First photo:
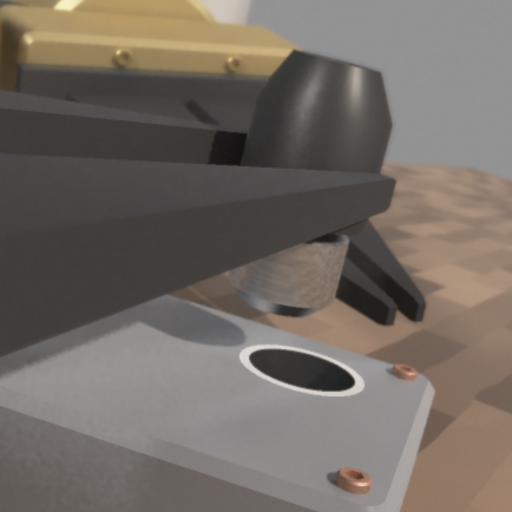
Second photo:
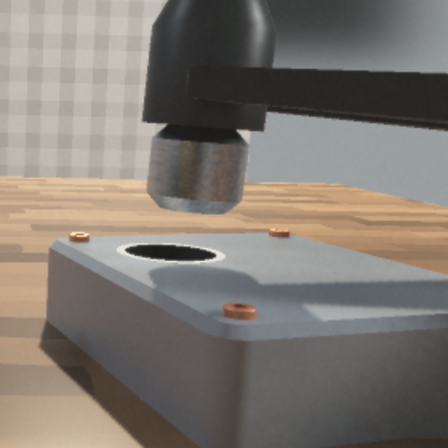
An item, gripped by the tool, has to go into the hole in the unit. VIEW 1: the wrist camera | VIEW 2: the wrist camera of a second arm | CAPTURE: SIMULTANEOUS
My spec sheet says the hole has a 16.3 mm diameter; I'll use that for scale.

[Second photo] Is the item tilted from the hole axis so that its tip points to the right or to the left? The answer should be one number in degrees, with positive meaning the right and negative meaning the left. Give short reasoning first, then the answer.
Tip at (191, 209)
30 mm back along its center line: (213, 28)
If it were straight, that would be at (204, 28)
The difference has a component of 9.3 px to the right
At about 6.3 px/mm, that's 9.3 / 6.3 = 1.5 mm
Its back end leans asin(1.5 / 30) = 3° that way, so its tip points to the left
Final answer: -3

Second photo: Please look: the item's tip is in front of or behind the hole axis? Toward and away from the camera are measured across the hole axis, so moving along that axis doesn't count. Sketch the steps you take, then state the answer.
The second photo: tip at (191, 209), hole at (170, 252)
The first photo: tip at (277, 302), hole at (302, 369)
Let g be the gap along the axis, d the offset away from the second photo's camera, and s the offset to the right in the second photo
s ≈ 3.2 mm
In the second photo it looks 7.5 mm out along the axis: 0.98 g + 0.18 d = 7.5
In the first photo it looks -6.1 mm across the axis (right is positive): 0.78 d - 0.62 s = -6.1
Solving: g = 8.6 mm, d = -5.3 mm
Final answer: in front

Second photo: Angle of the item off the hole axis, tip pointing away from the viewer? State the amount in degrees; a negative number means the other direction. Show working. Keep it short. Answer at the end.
If it were straight, the item would be seen about 83° from end-on
It's seen about 84° from end-on
Its back end leans 84 - 83 = 1° away from the viewer, so its tip points toward the viewer
Final answer: -1
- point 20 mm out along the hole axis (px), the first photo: (337, 241)
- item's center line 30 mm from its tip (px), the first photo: (326, 107)
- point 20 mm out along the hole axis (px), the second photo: (177, 140)
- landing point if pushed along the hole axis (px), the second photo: (188, 259)
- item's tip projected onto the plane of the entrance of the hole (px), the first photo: (263, 357)
